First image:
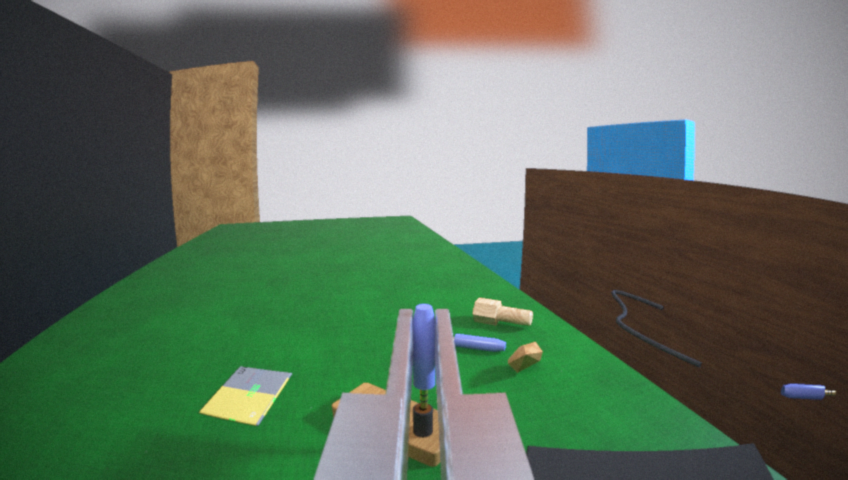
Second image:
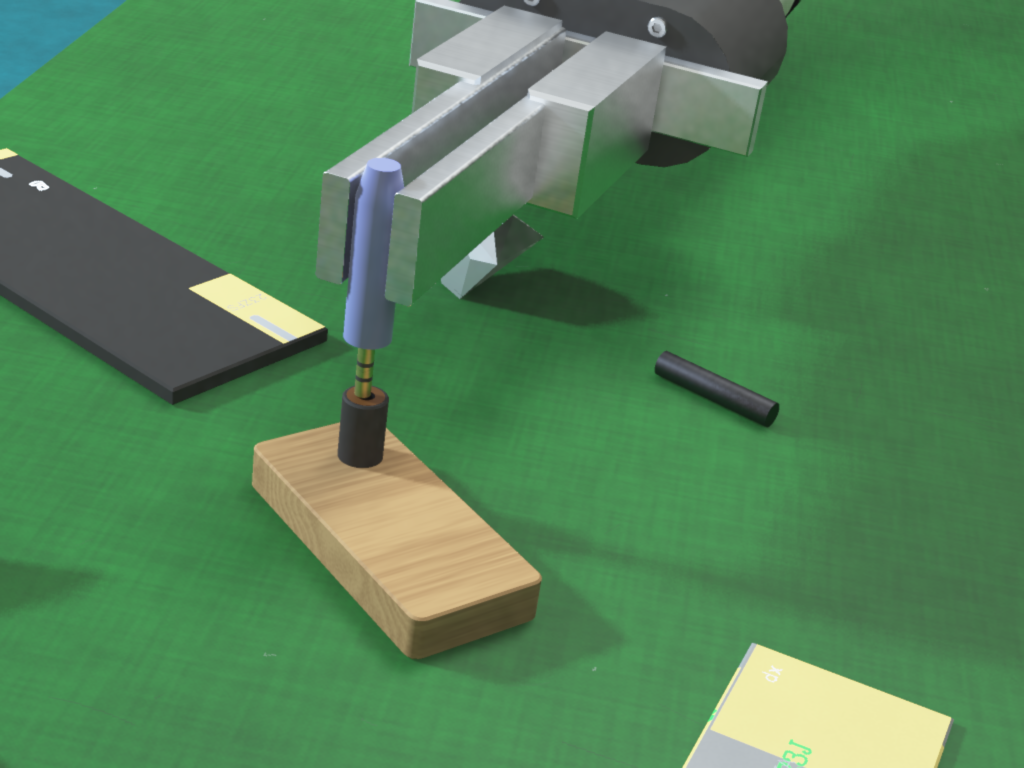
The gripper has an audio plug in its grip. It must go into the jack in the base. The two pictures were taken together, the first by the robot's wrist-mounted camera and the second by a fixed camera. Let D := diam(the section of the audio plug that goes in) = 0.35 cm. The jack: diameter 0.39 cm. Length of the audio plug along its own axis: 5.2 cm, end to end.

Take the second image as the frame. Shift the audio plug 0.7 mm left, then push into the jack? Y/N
No. That move goes the wrong way. Shift the audio plug 0.7 mm right. Then guide it straight in.
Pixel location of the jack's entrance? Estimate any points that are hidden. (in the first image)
[422, 408]
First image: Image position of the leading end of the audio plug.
[424, 407]
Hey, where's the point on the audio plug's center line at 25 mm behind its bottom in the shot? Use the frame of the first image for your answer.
[424, 363]
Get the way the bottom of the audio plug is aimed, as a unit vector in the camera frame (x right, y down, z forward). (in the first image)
[0.00, 0.98, 0.20]
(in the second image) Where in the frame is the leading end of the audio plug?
[362, 395]
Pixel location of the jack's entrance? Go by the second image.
[365, 395]
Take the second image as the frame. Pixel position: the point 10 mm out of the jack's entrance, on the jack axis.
[369, 354]
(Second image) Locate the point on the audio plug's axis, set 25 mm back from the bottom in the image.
[372, 289]
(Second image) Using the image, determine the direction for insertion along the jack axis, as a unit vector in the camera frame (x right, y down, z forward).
[-0.12, 0.86, 0.50]
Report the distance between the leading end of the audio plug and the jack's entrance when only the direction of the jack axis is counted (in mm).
0.1
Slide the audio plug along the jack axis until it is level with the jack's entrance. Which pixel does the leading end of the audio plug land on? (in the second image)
[362, 396]
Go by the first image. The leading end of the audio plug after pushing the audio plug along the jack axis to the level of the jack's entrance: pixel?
[424, 407]
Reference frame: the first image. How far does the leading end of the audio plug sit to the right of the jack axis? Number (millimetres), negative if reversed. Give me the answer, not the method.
0.5
